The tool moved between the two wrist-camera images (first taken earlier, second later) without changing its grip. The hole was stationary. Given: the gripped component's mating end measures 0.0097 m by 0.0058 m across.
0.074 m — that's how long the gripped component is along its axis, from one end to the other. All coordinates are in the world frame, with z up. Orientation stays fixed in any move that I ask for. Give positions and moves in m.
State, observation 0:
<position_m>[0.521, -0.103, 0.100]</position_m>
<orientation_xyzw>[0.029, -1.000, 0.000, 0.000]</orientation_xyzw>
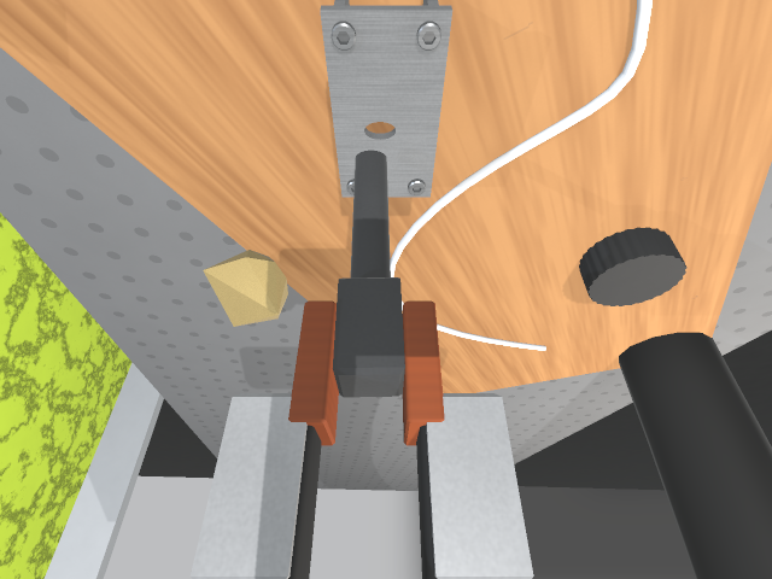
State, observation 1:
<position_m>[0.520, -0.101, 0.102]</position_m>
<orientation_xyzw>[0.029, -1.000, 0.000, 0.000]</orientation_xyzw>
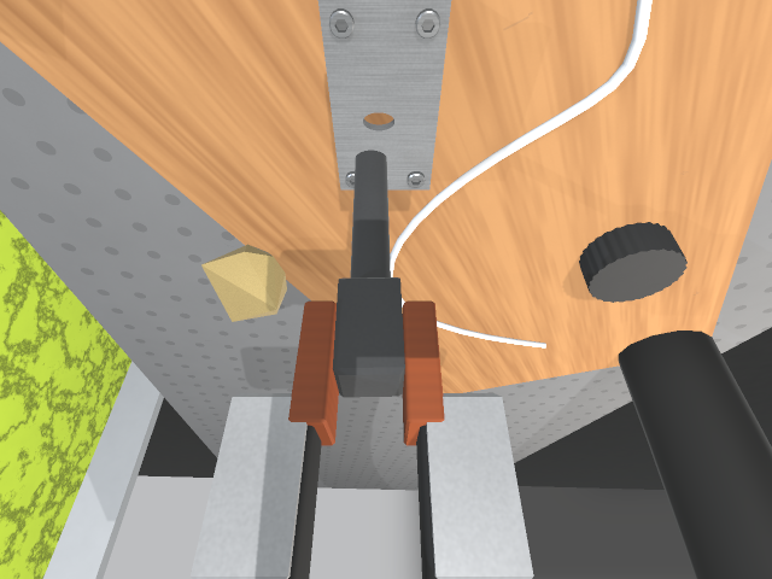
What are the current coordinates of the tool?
[0.520, -0.101, 0.102]
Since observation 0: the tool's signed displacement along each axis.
[-0.001, 0.002, 0.002]
